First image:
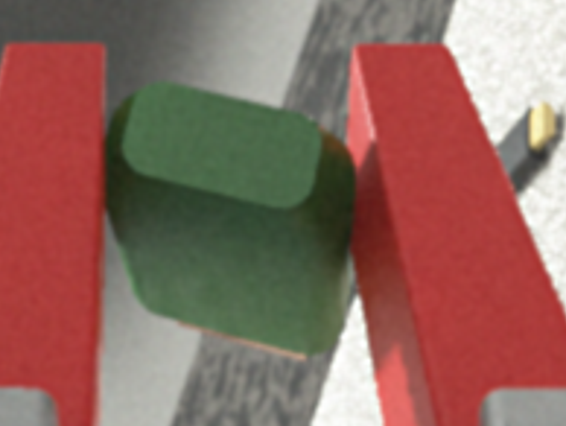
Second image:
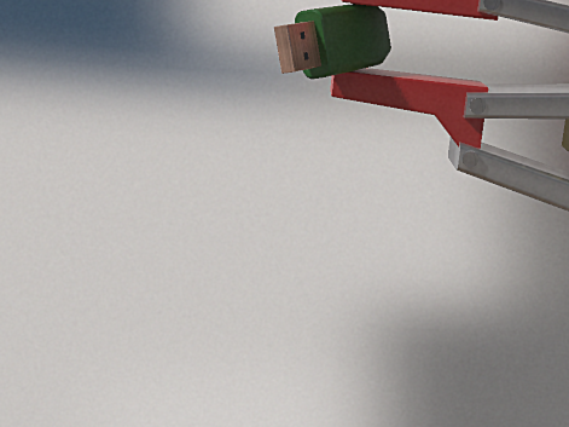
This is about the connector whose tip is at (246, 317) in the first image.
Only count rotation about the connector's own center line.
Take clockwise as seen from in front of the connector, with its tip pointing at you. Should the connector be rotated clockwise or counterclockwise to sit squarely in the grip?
Clockwise
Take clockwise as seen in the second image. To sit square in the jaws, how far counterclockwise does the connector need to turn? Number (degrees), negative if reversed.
-16
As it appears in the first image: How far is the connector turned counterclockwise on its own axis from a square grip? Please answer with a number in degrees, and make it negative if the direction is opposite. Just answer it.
-16
